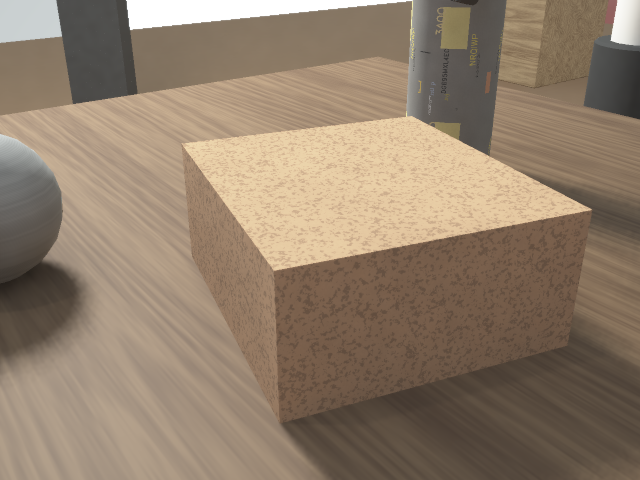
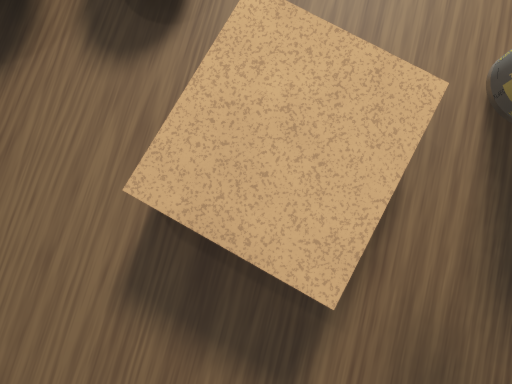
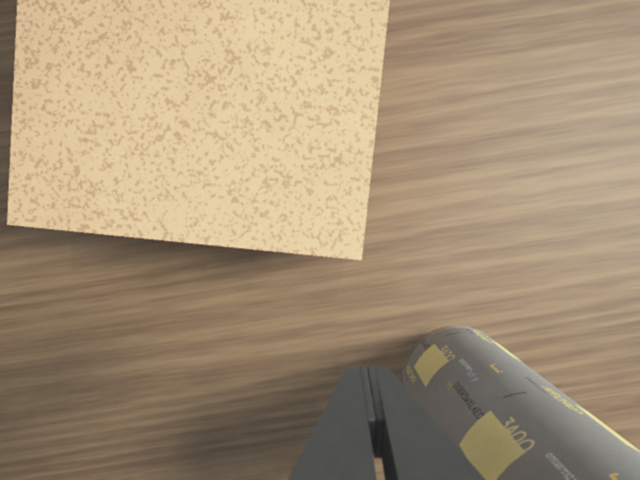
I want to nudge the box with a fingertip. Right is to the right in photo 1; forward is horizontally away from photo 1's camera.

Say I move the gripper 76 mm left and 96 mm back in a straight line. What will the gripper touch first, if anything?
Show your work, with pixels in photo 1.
Path of the gripper's tip: (461, 3) to (296, 37)
Height above the table: 110 mm to 110 mm
Nothing is in the way.
Answer: Nothing
